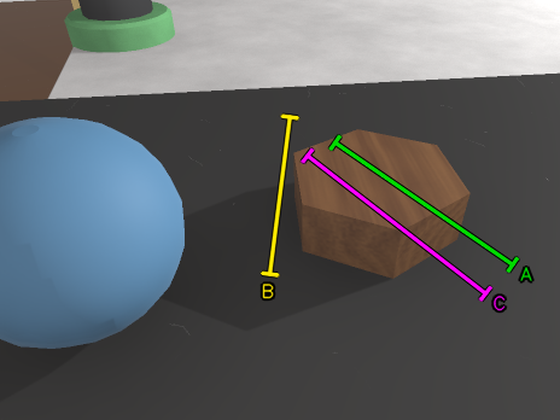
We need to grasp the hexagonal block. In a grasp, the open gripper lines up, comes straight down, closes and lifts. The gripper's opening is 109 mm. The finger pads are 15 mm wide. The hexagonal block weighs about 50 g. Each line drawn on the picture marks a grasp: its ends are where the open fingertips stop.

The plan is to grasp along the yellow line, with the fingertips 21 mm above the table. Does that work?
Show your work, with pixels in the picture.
Open fingertips: (269, 274) and (289, 117)
Way in: clear.
The fingers overlap it by 2 mm from their tips.
They meet a corner or a slope.
That's too steep for friction to hold.
Answer: No
